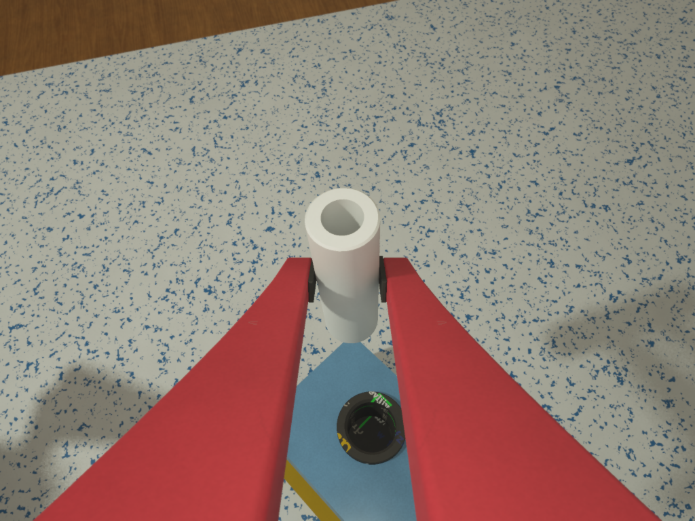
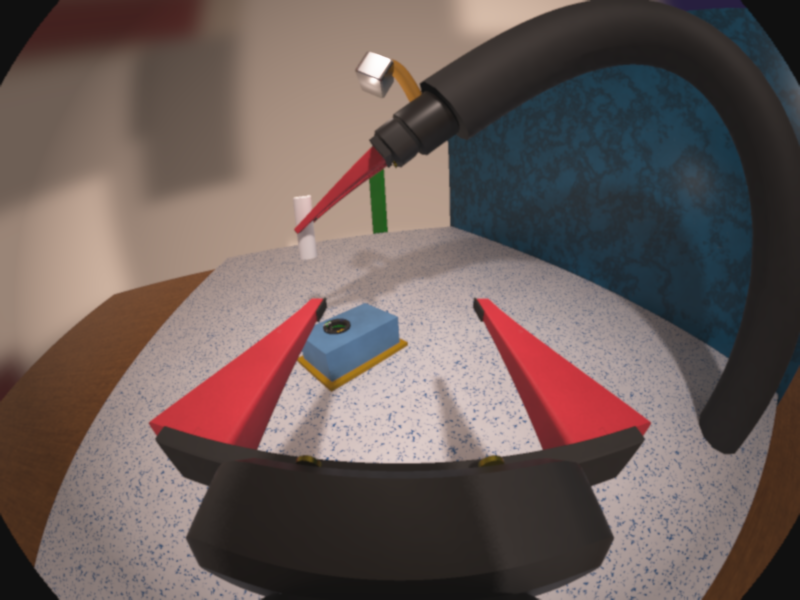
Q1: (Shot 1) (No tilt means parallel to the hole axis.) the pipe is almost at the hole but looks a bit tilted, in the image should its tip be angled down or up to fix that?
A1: its tip should be angled down.

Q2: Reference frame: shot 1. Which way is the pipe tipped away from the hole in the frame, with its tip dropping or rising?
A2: rising

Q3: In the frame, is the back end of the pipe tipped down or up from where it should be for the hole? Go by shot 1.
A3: down

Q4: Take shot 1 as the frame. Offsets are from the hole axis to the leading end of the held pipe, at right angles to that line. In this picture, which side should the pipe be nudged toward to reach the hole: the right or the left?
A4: It should be nudged toward the right.

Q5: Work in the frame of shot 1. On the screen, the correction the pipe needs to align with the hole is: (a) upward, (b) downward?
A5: (b) downward

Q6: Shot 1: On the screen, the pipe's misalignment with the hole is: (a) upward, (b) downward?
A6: (a) upward
